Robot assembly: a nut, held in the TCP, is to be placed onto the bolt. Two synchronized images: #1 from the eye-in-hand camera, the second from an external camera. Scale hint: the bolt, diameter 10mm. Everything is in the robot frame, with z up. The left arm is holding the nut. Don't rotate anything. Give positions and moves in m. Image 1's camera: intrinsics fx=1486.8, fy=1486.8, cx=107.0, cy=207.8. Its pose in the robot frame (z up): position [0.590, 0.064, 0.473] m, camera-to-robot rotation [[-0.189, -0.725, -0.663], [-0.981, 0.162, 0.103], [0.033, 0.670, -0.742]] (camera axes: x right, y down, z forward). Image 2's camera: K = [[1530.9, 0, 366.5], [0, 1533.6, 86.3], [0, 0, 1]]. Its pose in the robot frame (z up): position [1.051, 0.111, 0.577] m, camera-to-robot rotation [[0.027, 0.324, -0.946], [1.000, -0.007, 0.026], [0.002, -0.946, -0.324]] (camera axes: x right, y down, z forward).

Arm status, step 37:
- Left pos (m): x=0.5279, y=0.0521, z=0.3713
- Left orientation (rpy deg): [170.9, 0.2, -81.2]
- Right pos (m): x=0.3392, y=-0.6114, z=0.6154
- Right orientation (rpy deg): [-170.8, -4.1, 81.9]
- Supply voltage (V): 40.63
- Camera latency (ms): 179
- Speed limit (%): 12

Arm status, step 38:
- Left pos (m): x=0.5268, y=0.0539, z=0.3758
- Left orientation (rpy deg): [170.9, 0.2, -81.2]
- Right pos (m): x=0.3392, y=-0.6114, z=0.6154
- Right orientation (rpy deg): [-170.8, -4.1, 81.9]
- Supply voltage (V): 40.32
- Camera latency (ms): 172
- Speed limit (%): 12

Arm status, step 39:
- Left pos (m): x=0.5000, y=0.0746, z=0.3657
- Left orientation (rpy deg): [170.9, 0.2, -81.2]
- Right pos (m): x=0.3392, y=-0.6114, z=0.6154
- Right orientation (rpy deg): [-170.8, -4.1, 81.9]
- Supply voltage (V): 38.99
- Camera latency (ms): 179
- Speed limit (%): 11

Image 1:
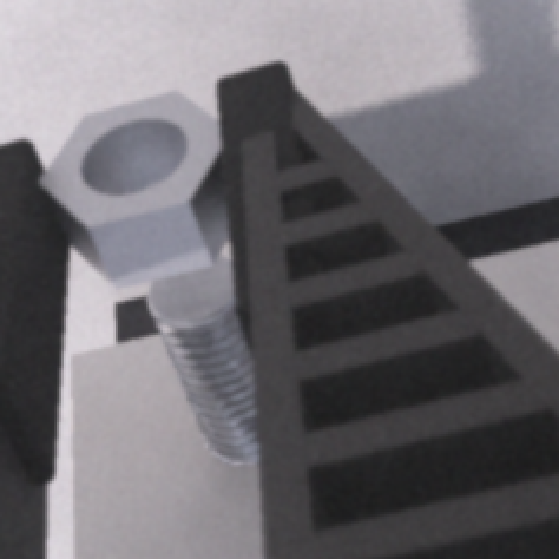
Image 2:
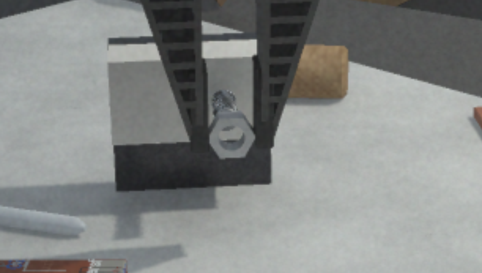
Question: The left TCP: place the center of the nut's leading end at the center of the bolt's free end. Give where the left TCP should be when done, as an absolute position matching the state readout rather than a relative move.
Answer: x=0.4919, y=0.0727, z=0.3669
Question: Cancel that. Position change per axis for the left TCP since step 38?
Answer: x=-0.0268, y=0.0207, z=-0.0101
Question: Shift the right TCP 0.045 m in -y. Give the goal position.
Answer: x=0.3392, y=-0.6564, z=0.6154
